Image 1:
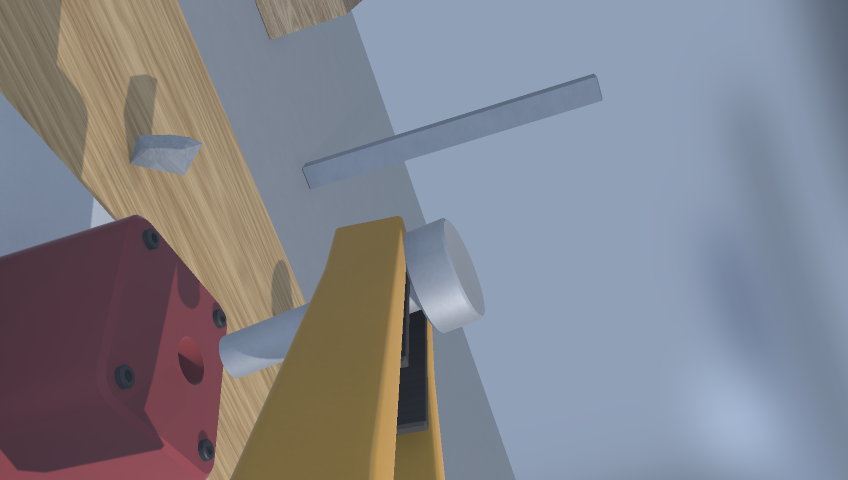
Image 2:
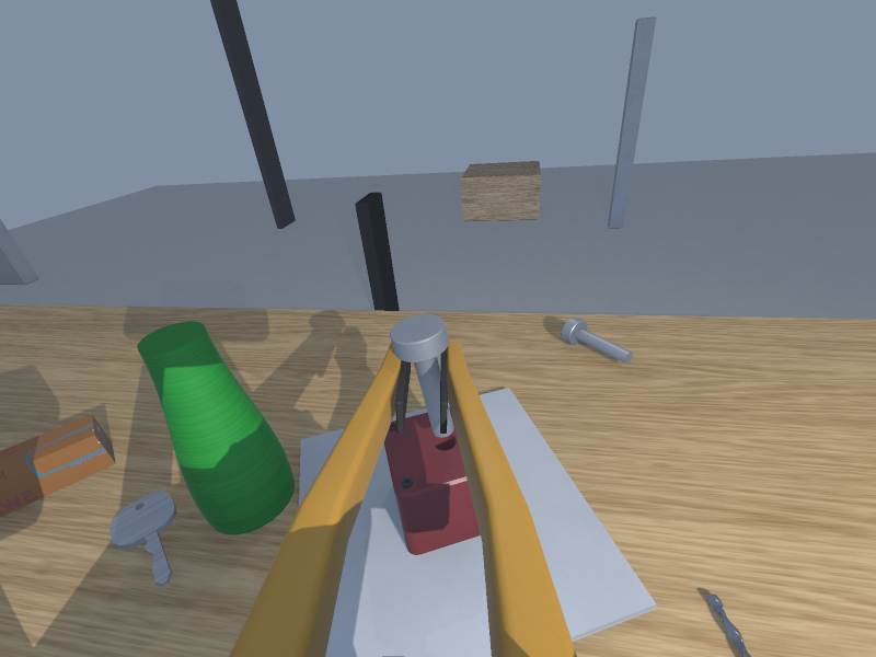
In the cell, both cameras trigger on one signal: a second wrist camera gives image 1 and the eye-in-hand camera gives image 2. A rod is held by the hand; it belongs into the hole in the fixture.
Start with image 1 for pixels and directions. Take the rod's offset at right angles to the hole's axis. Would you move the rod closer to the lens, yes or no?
No
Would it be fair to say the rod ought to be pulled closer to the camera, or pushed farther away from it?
pushed
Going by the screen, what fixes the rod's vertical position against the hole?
Bring it higher
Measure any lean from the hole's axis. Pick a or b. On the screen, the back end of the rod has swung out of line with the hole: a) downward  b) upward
b
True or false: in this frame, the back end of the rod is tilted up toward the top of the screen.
True
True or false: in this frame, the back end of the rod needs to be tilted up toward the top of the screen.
False
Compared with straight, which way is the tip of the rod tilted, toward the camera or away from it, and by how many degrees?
Away from the camera, 4°
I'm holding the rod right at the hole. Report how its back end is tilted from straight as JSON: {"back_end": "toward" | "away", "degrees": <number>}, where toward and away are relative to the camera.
{"back_end": "toward", "degrees": 4}
